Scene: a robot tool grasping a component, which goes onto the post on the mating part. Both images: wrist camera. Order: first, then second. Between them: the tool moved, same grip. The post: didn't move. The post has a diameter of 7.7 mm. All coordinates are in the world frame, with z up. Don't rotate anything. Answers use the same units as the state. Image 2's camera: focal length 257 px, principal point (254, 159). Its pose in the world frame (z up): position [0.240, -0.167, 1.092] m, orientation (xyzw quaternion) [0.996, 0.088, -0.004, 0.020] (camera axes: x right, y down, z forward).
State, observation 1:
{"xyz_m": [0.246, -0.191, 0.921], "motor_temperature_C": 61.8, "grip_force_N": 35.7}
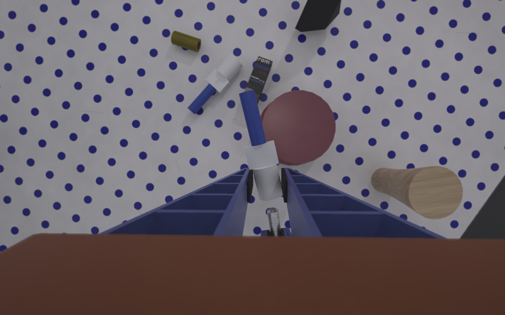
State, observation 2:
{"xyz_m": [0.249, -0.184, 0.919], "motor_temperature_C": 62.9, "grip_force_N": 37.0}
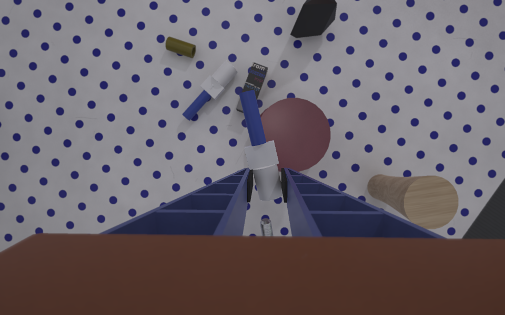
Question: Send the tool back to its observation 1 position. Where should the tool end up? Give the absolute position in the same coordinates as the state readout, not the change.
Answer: [0.246, -0.191, 0.921]

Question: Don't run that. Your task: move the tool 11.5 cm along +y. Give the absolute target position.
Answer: [0.249, -0.069, 0.919]

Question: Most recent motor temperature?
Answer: 62.9 C
